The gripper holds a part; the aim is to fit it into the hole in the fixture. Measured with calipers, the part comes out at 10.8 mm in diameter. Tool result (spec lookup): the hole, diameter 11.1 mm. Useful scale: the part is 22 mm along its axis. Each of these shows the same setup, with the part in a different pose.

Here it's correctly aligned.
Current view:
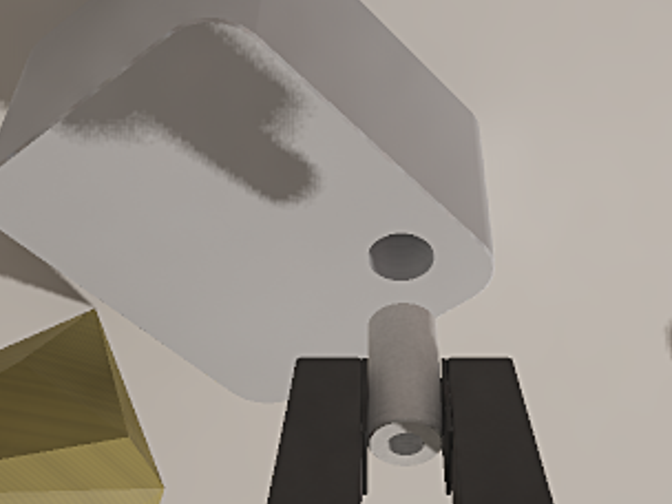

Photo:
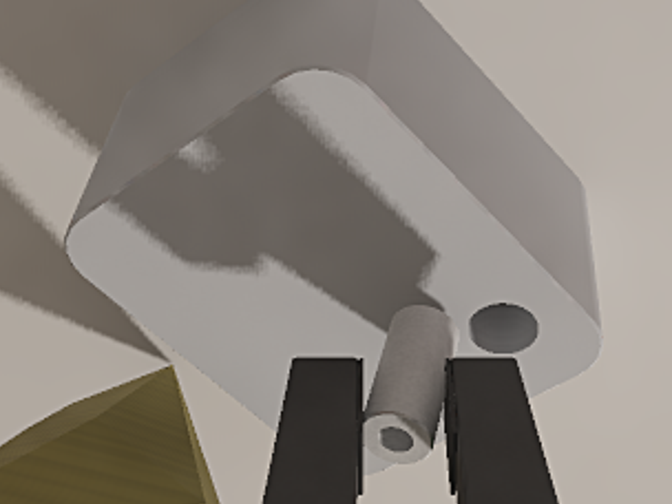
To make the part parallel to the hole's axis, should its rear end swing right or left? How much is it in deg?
9° right
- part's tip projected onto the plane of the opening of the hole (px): (425, 326)
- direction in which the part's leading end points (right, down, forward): [0.22, -0.57, 0.79]

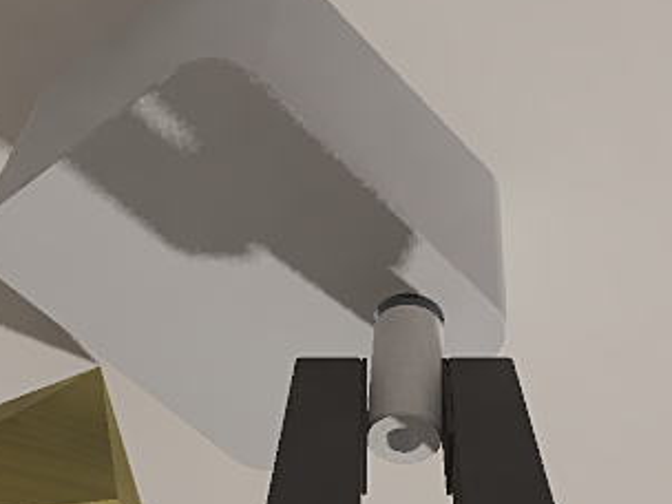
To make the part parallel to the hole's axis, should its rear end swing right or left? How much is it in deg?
0°
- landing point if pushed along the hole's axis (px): (408, 319)
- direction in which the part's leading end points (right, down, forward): [0.06, -0.57, 0.82]

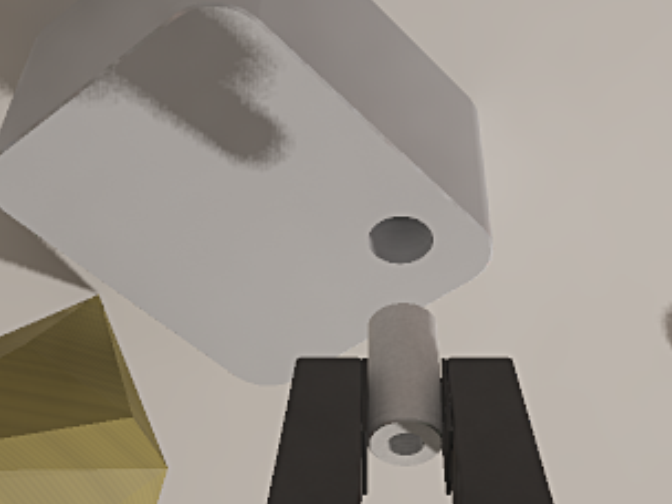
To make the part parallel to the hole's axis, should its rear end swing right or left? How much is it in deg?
0°
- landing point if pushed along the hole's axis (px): (400, 240)
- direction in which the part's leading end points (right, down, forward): [0.00, -0.63, 0.78]

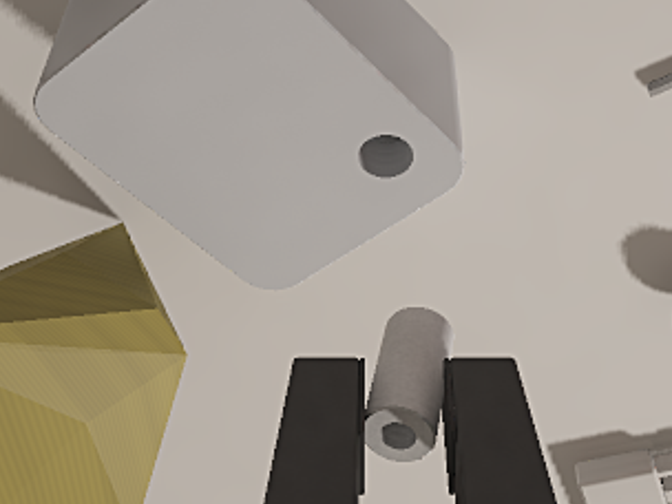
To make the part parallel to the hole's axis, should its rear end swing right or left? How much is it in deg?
10° right
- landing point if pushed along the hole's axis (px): (410, 115)
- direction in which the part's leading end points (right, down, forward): [0.17, -0.51, 0.84]

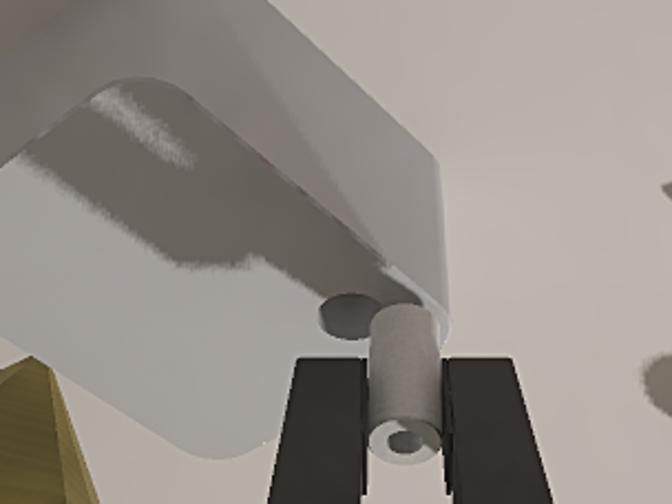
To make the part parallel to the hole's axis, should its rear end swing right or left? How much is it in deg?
1° right
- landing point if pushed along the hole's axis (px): (404, 318)
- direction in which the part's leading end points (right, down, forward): [0.02, -0.60, 0.80]

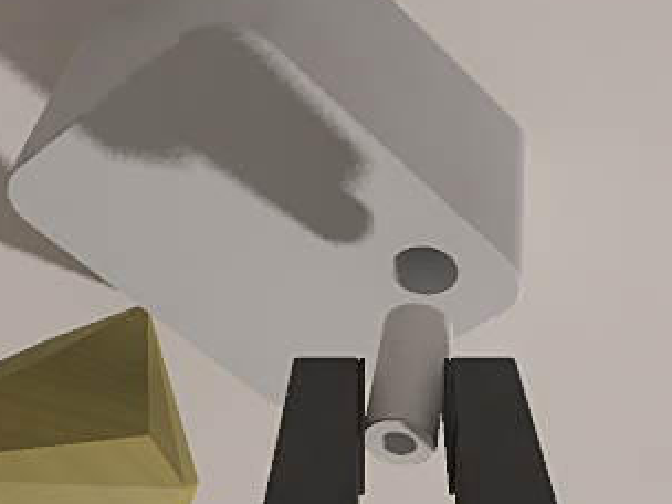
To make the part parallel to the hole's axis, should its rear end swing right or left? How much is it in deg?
2° right
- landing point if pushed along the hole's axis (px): (424, 278)
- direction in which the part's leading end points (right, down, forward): [0.16, -0.62, 0.77]

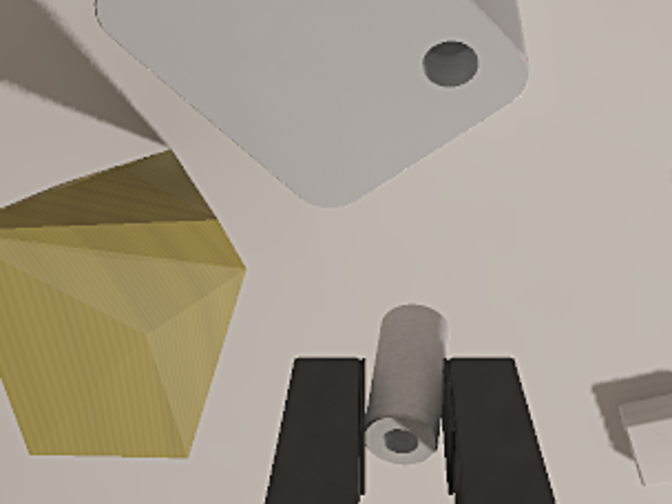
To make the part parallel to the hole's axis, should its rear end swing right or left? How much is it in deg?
7° right
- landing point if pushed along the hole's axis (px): (406, 85)
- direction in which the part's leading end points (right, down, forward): [0.12, -0.59, 0.80]
